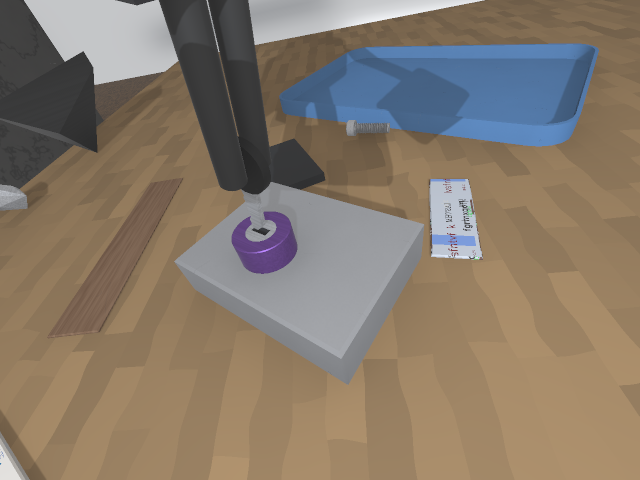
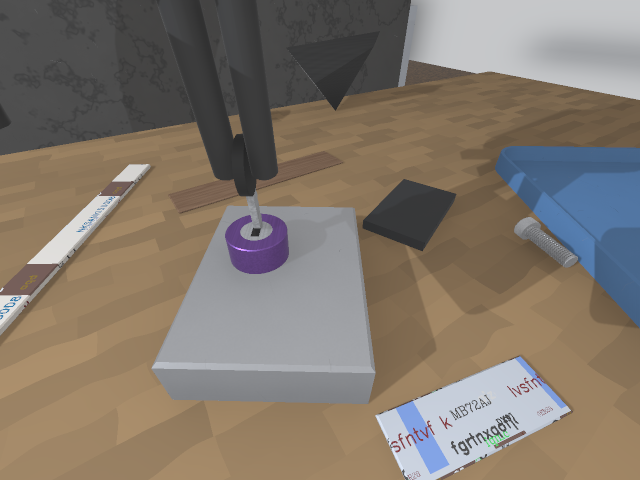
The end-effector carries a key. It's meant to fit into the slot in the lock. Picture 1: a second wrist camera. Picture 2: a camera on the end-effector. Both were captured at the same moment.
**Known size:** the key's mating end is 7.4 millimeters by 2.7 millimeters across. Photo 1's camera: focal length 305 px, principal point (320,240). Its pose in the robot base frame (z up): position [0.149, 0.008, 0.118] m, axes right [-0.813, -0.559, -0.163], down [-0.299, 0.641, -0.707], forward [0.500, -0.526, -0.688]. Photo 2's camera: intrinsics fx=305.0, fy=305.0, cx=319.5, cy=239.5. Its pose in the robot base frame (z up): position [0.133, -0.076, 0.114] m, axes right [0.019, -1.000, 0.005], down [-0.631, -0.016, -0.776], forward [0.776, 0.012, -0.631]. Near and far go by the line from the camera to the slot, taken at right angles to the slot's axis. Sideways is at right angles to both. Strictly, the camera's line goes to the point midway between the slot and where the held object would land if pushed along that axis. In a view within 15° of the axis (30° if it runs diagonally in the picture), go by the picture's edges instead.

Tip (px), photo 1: (257,226)
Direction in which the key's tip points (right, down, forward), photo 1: [0.00, 0.63, 0.77]
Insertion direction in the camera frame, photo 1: [0.16, 0.71, 0.69]
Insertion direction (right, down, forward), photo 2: [-0.01, 0.78, 0.63]
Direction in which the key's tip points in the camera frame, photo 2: [0.00, 0.63, 0.77]
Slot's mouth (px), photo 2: (256,230)
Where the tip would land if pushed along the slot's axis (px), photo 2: (259,227)
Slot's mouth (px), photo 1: (260,230)
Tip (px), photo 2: (259,226)
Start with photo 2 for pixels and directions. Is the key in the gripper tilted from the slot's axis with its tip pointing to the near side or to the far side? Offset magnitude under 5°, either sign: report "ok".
Far side
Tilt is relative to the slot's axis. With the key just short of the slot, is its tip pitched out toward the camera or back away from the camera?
Back away from the camera
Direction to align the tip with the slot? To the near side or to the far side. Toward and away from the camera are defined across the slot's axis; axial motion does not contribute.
Near side
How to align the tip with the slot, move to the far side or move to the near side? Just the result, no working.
Near side
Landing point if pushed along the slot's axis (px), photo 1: (258,227)
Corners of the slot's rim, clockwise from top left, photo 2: (254,224), (262,224), (258,236), (250,236)
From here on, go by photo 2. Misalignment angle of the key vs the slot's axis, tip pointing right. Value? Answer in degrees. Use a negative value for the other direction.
3
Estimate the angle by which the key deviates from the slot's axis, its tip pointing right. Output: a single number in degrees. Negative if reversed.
3
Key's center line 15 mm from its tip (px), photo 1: (251,201)
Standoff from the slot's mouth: 0.4 mm
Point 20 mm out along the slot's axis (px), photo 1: (245,191)
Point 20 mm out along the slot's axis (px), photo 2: (249,188)
